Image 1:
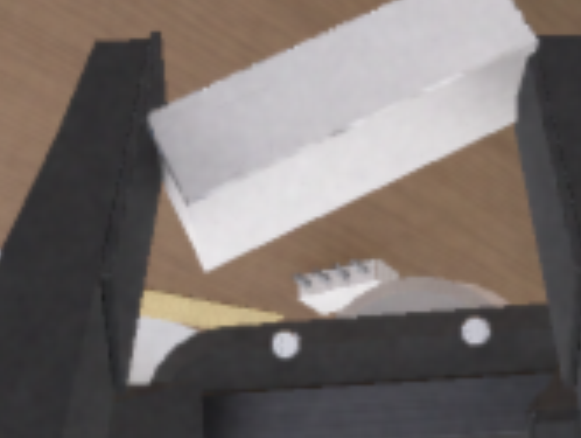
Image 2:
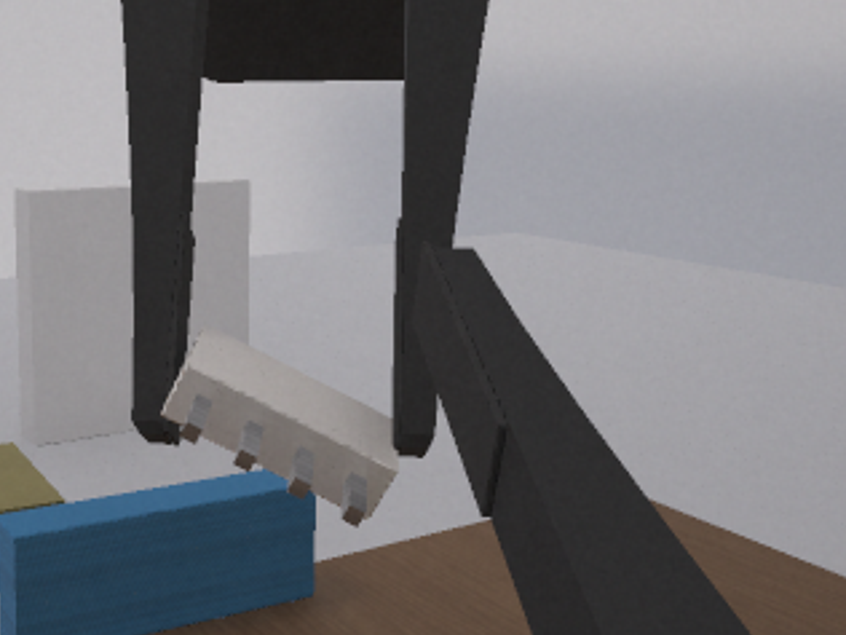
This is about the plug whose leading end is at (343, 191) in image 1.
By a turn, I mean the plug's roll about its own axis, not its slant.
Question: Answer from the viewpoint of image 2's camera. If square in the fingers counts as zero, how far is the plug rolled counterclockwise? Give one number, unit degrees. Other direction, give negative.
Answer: -26
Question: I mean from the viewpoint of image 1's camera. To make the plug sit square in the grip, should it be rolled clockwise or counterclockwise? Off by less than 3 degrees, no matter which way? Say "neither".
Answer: clockwise
